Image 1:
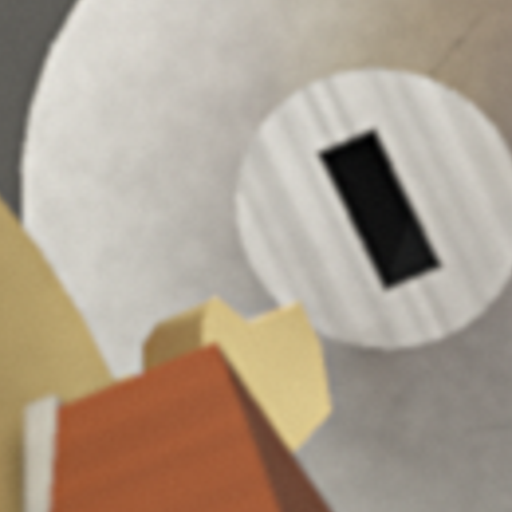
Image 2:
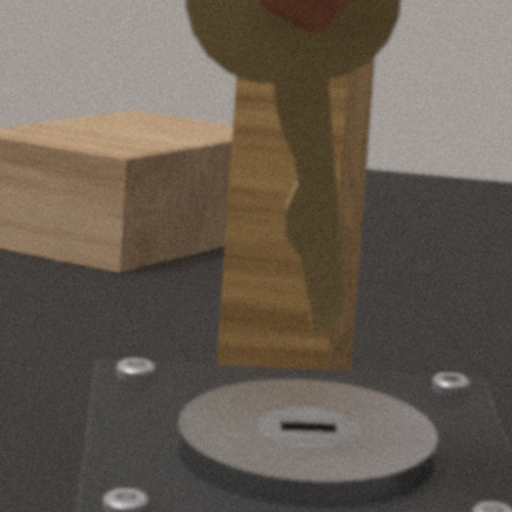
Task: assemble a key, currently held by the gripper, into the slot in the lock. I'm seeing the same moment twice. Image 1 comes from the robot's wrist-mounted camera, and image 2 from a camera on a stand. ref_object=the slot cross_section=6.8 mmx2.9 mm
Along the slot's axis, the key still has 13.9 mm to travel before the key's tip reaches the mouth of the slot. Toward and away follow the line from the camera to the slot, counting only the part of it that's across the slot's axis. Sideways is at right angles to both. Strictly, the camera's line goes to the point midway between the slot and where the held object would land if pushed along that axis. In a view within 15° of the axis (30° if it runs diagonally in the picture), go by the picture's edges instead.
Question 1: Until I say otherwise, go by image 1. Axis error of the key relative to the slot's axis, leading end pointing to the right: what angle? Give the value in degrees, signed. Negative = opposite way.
6
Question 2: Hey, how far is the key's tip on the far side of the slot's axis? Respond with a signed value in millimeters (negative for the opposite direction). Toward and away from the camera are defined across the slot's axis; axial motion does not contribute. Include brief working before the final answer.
Image 1: leading end at [281, 333], slot at [379, 209]
Image 2: leading end at [319, 328], slot at [308, 427]
Let g be the gap along the axis, d the offset away from image 1's camera, and s the offset to the right in image 1
s ≈ -1.7 mm
In image 1 it looks 6.1 mm out along the axis: 0.3 g + 0.95 d + 0.02 s = 6.1
In image 2 it looks 11.8 mm out along the axis: 0.92 g - 0.26 d + 0.28 s = 11.8
Solving: g = 13.9 mm, d = 2.1 mm
Answer: 2.1
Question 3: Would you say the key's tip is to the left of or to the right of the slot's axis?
left
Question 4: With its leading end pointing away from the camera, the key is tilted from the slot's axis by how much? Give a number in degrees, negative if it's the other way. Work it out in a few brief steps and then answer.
If it were straight, the key would be seen about 20° from end-on
It's seen about 14° from end-on
Its back end leans 20 - 14 = 6° nearer to the camera, so its leading end points further from the camera
Answer: 6
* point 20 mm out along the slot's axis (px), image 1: [320, 356]
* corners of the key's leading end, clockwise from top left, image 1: [243, 323], [300, 299], [320, 344], [263, 368]
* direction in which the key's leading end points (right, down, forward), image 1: [0.25, -0.04, 0.97]
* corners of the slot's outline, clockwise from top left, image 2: [280, 421], [335, 423], [337, 433], [281, 430]
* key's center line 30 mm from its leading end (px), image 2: [300, 84]
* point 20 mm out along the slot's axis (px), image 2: [321, 272]
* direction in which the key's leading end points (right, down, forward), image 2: [0.06, 0.97, 0.25]
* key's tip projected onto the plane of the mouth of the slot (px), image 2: [310, 435]
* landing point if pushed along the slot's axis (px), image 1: [325, 234]
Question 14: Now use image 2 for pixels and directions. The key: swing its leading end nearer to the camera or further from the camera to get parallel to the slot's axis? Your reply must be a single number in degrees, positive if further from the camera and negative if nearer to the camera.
0
